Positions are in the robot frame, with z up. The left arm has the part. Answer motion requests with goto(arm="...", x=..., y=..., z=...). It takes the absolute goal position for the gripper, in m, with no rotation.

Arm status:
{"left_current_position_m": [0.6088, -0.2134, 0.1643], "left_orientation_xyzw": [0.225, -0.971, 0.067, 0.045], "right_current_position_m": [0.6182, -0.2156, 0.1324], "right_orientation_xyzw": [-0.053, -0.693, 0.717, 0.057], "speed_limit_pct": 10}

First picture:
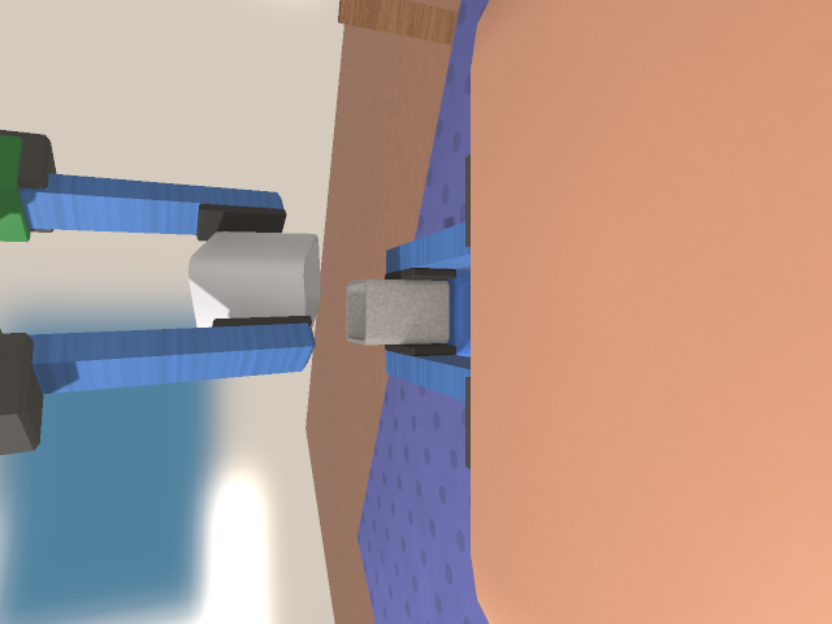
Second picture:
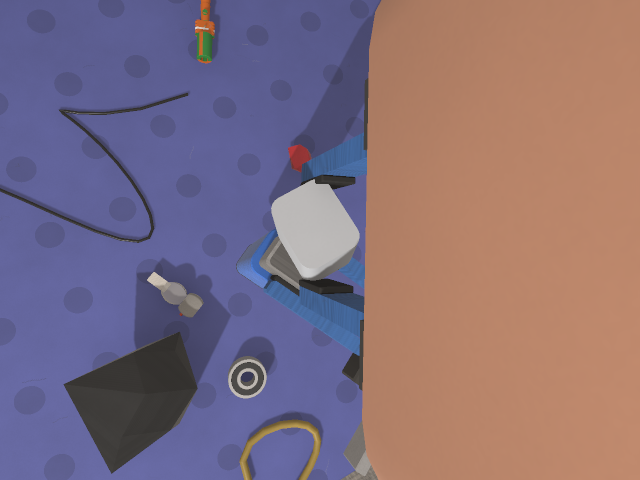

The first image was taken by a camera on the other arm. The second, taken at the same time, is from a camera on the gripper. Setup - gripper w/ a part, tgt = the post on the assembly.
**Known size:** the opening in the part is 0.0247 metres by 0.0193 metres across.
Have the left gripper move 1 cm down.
goto(arm="left", x=0.6088, y=-0.2134, z=0.1543)
